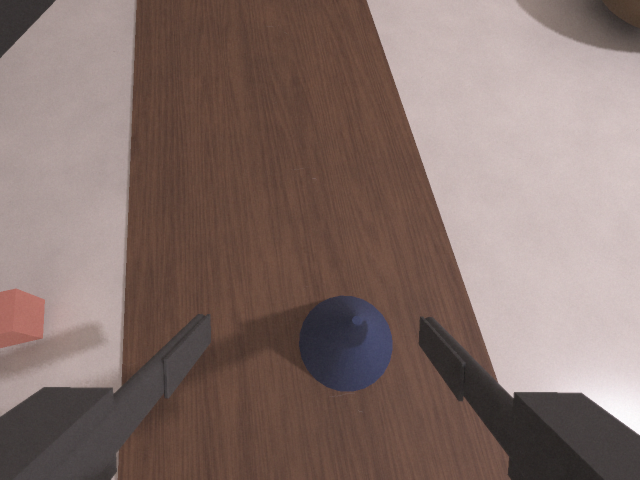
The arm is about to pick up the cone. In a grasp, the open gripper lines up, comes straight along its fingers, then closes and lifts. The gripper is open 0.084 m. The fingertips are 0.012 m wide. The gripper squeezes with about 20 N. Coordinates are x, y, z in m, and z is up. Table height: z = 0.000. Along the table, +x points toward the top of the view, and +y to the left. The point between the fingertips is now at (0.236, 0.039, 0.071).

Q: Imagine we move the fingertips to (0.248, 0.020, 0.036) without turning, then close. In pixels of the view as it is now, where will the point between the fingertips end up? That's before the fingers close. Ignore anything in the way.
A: (352, 318)

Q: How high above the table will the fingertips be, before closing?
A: 0.036 m

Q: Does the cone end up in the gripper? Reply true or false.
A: true
